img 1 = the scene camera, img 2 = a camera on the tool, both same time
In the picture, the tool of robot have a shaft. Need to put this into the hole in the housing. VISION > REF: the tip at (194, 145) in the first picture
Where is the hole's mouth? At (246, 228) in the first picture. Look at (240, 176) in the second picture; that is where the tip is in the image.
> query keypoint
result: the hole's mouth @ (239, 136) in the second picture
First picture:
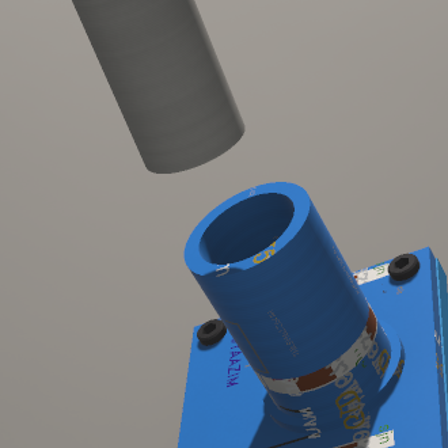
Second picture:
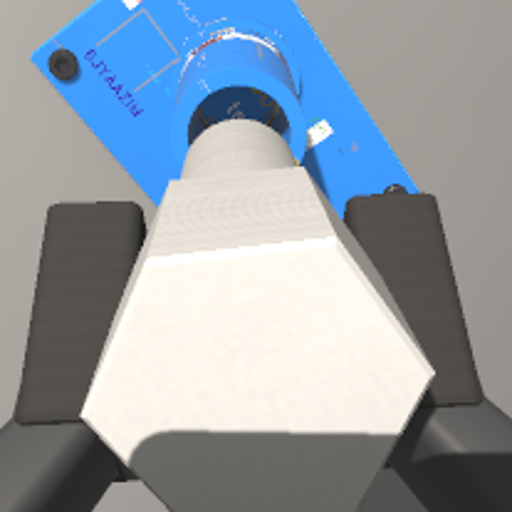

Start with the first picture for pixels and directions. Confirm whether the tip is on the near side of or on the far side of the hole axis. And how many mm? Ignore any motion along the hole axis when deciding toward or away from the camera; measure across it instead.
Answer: Far side, 0.1 mm
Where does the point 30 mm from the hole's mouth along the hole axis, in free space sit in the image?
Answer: (170, 100)
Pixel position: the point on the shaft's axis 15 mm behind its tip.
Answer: (163, 71)
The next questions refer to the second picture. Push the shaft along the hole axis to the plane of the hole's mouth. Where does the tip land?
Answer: (238, 137)
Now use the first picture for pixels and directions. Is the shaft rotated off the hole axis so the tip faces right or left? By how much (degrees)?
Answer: Left, 7°
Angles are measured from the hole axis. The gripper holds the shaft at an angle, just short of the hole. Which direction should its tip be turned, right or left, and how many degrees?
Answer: Right, 7 degrees
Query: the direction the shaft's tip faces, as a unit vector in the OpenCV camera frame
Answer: [0.37, 0.81, 0.45]
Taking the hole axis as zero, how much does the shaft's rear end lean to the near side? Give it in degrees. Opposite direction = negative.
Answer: -5
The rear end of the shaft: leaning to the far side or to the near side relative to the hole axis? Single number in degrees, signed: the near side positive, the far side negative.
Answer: -5
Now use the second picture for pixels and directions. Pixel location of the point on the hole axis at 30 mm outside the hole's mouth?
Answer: (242, 198)
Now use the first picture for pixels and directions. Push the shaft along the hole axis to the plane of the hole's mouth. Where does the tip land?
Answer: (244, 228)
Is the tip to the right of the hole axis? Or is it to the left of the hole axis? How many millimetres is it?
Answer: Left, 0.3 mm
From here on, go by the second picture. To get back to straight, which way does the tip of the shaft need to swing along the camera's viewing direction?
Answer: Toward the camera
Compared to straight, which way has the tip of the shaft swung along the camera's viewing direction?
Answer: Away from the camera
